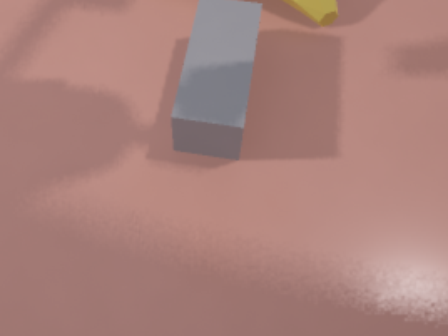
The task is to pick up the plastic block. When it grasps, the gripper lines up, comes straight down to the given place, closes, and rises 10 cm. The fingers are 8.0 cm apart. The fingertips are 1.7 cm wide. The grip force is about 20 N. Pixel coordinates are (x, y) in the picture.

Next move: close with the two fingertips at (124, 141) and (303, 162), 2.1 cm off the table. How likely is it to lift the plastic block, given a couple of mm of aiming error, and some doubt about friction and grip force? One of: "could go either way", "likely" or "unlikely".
unlikely
